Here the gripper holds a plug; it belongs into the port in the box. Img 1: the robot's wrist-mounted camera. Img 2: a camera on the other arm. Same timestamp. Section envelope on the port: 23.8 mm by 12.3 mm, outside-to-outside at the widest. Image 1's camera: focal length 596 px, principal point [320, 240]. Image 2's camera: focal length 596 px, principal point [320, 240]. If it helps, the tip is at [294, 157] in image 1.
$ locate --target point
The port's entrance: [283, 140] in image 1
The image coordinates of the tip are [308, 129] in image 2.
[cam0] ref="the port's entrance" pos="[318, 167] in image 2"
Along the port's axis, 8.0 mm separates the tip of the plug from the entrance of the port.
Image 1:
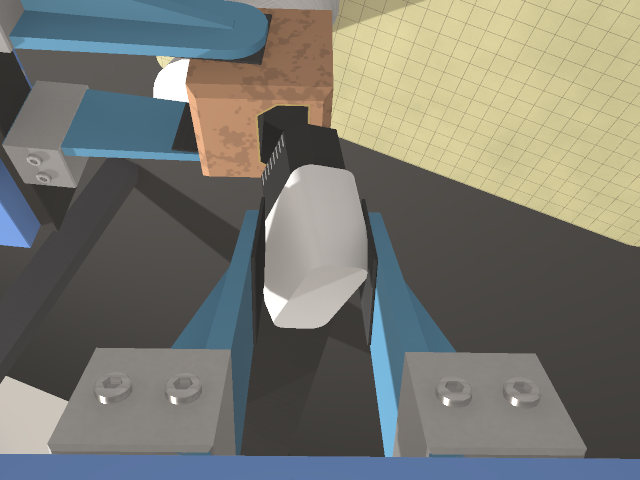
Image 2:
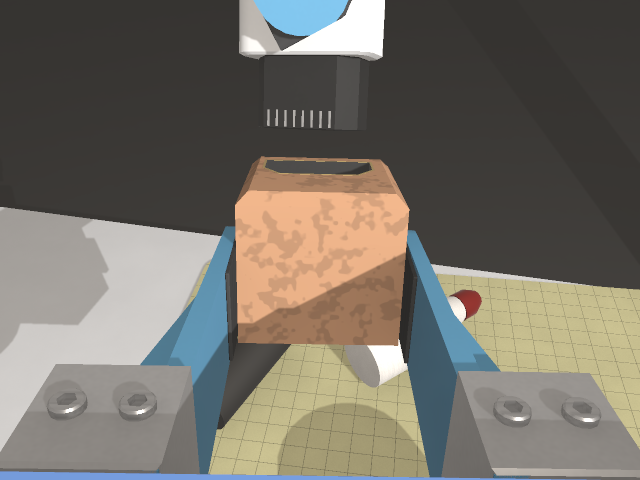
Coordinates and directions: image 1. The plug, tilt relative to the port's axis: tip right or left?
Left
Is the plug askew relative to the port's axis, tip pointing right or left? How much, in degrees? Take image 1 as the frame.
9° left
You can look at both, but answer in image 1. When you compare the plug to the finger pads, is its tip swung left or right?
Left
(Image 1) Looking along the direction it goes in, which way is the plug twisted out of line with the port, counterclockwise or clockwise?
It's twisted 21° clockwise out of line.
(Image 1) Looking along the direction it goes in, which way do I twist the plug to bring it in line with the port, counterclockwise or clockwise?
Twist it 21° counterclockwise.
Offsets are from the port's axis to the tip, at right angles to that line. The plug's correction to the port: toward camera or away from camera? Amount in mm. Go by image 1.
Away from camera, 2.6 mm.
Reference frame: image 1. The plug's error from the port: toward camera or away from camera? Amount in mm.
Toward camera, 2.6 mm.
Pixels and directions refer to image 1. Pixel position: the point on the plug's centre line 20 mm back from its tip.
[305, 224]
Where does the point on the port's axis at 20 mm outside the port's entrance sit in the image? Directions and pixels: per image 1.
[280, 202]
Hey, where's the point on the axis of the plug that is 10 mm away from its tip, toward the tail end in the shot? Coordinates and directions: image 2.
[309, 83]
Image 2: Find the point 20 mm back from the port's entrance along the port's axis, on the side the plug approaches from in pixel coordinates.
[320, 75]
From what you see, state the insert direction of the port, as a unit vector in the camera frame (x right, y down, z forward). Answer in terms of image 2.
[-0.03, 0.94, 0.35]
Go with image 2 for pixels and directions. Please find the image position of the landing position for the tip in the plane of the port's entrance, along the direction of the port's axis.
[307, 164]
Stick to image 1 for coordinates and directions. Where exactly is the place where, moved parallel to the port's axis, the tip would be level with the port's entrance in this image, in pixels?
[295, 133]
